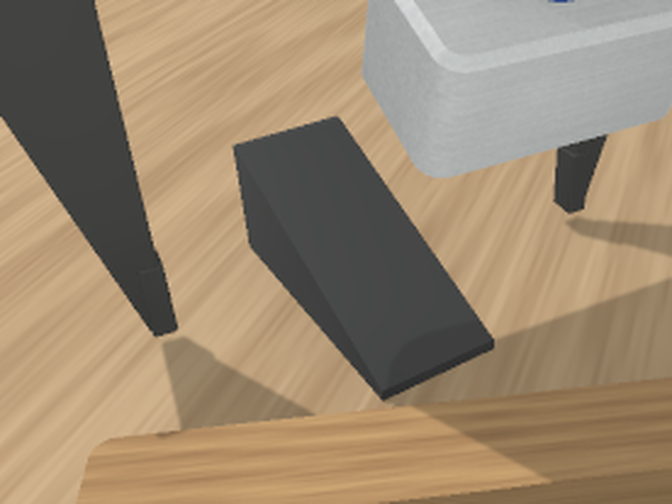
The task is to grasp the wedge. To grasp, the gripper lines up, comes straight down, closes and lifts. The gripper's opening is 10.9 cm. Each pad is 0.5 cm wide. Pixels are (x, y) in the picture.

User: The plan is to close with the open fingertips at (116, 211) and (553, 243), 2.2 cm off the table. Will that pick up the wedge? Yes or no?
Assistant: No
